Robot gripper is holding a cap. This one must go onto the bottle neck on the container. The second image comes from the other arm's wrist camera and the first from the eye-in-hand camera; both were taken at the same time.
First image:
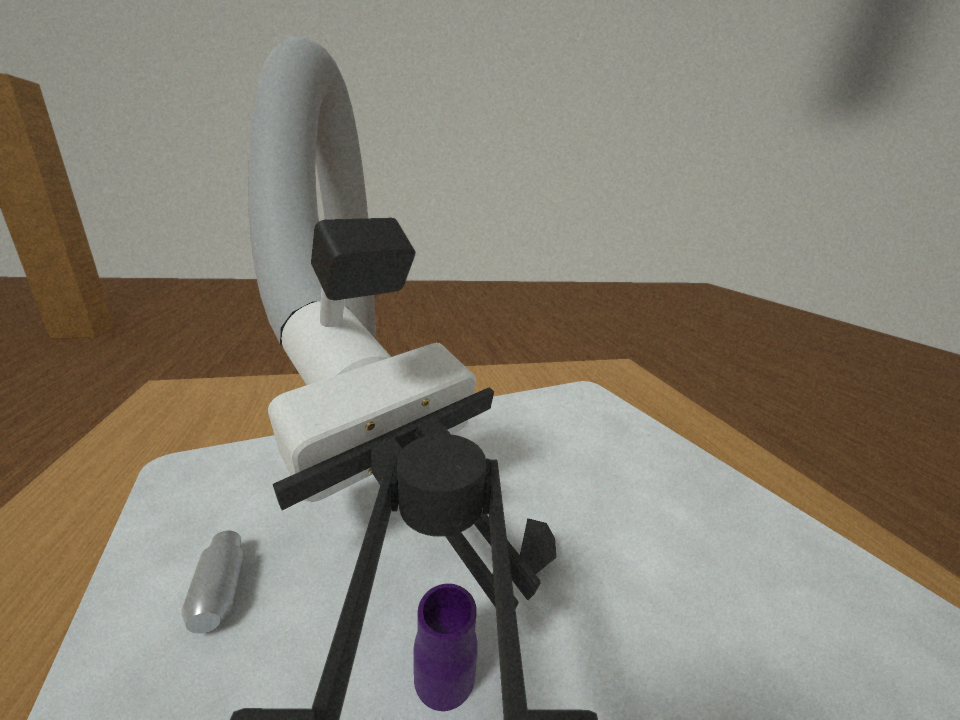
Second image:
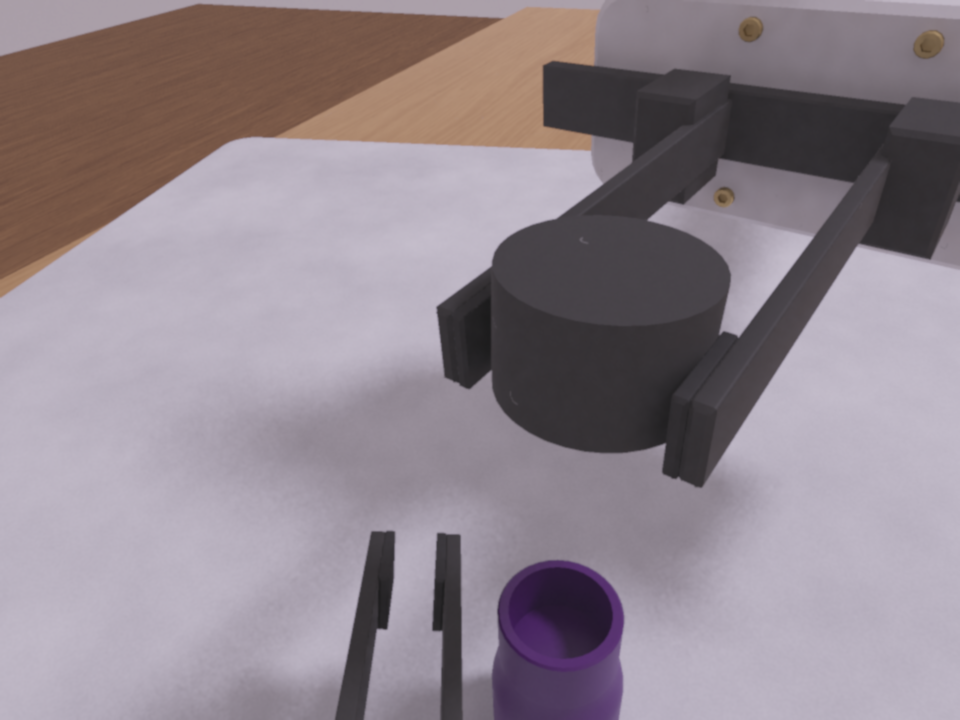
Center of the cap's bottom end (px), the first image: x=441, y=502
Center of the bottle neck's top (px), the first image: x=447, y=609
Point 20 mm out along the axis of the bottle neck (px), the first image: x=448, y=574
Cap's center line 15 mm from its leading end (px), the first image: x=441, y=469
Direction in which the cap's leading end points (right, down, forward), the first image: [-0.05, 0.91, 0.42]
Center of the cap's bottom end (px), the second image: x=595, y=383
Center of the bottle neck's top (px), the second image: x=560, y=610
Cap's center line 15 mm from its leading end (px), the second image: x=606, y=290
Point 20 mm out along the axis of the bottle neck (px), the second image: x=563, y=541
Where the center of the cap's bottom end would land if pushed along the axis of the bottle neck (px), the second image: x=578, y=617
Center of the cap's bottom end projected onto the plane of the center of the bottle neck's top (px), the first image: x=438, y=610

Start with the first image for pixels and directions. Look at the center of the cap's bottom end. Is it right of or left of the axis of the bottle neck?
Left

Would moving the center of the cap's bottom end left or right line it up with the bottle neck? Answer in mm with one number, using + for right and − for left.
3.5

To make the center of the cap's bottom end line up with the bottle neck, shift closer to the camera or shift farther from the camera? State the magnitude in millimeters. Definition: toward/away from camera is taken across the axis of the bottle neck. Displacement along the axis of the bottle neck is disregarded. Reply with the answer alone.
Farther, 0.6 mm

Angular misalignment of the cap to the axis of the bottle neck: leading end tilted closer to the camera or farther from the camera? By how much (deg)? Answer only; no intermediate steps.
Farther, 2 degrees
